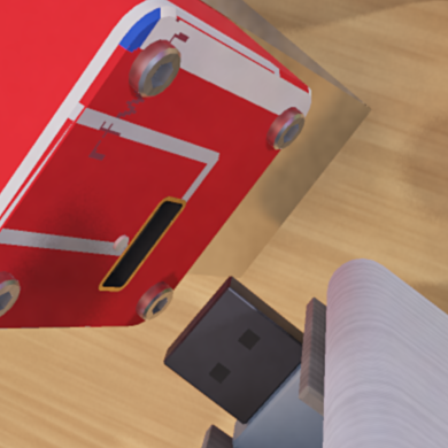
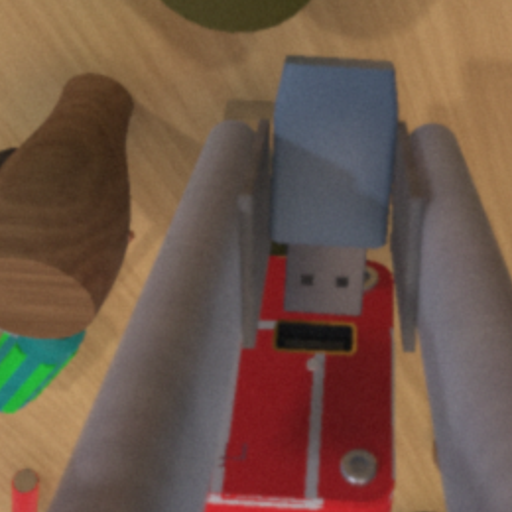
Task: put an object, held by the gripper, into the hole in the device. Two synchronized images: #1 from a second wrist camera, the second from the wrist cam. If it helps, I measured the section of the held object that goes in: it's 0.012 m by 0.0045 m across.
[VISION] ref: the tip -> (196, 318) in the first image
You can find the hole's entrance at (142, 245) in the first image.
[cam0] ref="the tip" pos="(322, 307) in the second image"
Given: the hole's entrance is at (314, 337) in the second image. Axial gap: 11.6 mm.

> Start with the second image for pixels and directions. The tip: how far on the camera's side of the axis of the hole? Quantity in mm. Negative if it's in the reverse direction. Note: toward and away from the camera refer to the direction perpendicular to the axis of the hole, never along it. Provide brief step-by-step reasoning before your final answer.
The second image: tip at (322, 307), hole at (314, 337)
The first image: tip at (196, 318), hole at (142, 245)
Let g be the gap along the axis, d the offset away from the second image's camera, and s the offset to the right in the second image
s ≈ 1.2 mm
In the second image it looks 4.5 mm out along the axis: 0.56 g + 0.83 d - 0.01 s = 4.5
In the first image it looks 9.9 mm out along the axis: 0.92 g + 0.37 d + 0.13 s = 9.9
Solving: g = 11.5 mm, d = -2.3 mm
Final answer: 2.3

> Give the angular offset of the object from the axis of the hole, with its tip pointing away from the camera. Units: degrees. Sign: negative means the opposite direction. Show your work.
If it were straight, the object would be seen about 36° from end-on
It's seen about 62° from end-on
Its tail end leans 62 - 36 = 26° farther from the camera, so its tip points closer to the camera
Final answer: -26

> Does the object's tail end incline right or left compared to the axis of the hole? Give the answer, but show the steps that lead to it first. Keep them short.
Tip at (322, 307)
30 mm back along its center line: (335, 122)
If it were straight, that would be at (323, 171)
The difference has a component of 12.8 px right
At about 7.25 px/mm, that's 12.8 / 7.25 = 1.8 mm
Its tail end leans asin(1.8 / 30) = 3° that way, so its tip points left
Final answer: Right

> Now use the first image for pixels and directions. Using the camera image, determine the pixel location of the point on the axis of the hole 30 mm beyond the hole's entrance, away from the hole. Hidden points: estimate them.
(327, 418)

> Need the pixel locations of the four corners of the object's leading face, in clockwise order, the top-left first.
(230, 273), (228, 285), (161, 363), (166, 349)

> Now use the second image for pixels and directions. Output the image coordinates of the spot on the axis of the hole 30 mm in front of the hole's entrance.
(314, 216)

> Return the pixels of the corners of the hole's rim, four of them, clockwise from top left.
(278, 322), (353, 325), (352, 352), (275, 348)

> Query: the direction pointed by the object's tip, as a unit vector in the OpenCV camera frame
[-0.06, 0.95, 0.32]

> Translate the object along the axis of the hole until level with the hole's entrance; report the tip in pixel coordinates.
(321, 349)

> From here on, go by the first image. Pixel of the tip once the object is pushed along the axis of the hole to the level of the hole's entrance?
(126, 252)

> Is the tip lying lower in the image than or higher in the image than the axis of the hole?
Lower
